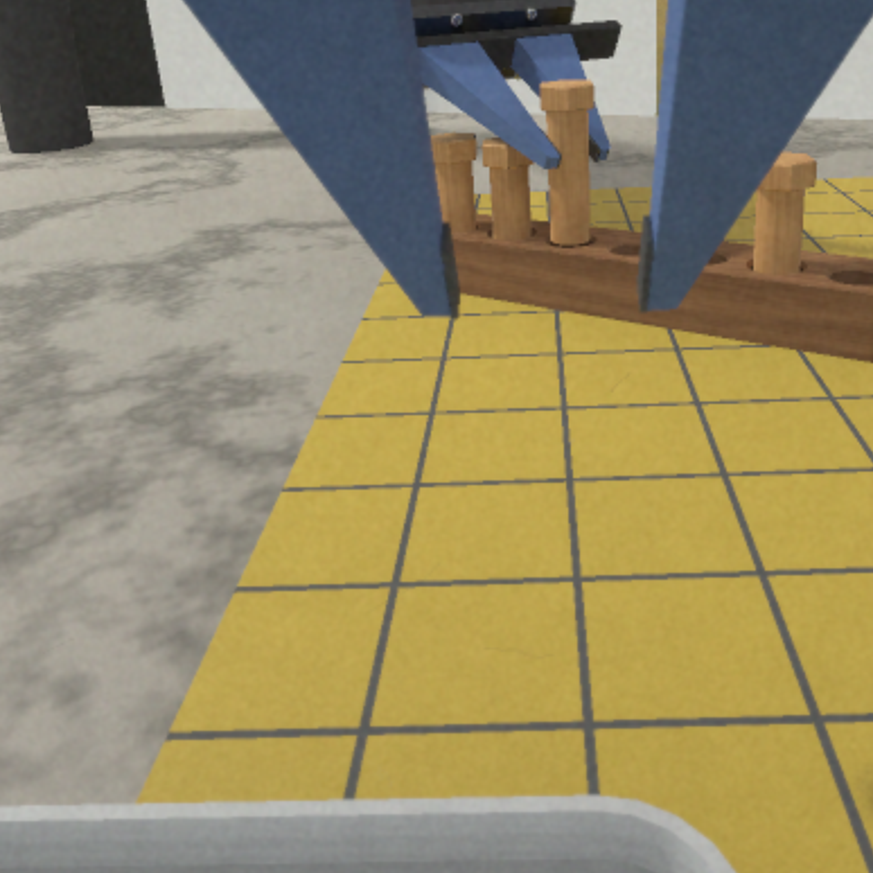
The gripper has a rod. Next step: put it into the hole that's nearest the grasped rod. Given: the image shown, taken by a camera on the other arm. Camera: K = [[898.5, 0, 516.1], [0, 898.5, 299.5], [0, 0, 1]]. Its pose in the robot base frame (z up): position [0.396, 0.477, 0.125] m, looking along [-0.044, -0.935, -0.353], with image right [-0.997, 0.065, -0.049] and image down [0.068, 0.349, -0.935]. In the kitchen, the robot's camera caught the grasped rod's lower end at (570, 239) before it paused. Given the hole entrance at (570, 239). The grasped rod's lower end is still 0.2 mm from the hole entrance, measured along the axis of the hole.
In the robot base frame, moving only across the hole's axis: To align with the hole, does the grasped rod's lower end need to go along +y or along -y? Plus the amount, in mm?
Hard to tell from this view: somewhere between 4.0 mm -y and 8.0 mm +y. A closer look or another angle would help.
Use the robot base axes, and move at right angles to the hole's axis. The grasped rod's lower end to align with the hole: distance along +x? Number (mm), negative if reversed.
0.0
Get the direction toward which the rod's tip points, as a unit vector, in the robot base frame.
[0.00, 0.00, -1.00]
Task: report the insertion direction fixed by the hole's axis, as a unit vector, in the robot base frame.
[0.00, 0.00, -1.00]
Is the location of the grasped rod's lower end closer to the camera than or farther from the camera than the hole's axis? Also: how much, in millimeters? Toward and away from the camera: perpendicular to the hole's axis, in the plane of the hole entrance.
Unclear from this view: somewhere between 3.0 mm closer and 10.0 mm farther. I'd look again from closer, or from another side.
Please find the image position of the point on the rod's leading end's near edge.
(570, 244)
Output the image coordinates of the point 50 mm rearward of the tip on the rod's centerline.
(567, 107)
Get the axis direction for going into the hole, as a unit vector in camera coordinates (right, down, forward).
[0.05, 0.93, 0.35]
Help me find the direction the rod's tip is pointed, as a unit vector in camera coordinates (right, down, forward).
[0.05, 0.93, 0.35]
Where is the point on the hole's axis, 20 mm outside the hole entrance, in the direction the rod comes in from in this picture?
(569, 189)
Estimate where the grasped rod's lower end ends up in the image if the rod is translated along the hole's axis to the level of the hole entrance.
(570, 239)
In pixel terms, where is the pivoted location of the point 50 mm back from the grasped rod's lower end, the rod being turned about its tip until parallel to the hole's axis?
(566, 107)
